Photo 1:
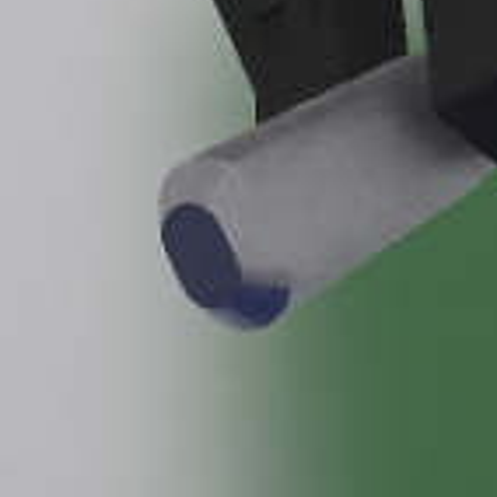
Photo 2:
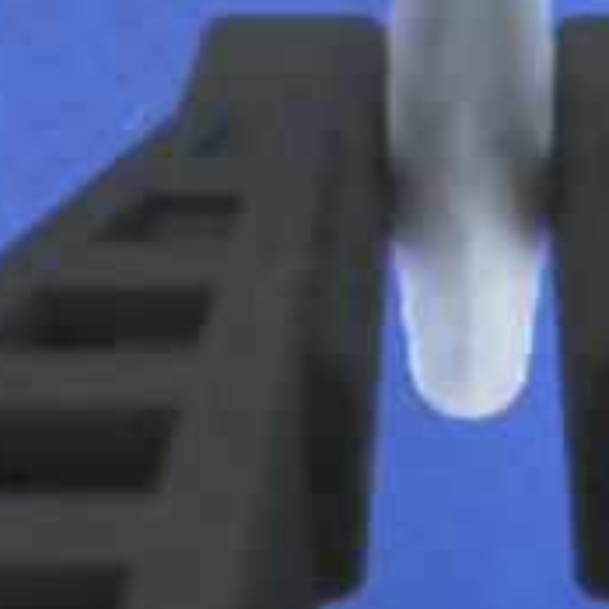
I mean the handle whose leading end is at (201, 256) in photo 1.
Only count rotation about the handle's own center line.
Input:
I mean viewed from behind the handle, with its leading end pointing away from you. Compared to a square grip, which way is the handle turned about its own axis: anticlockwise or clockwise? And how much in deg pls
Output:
Clockwise, 1°
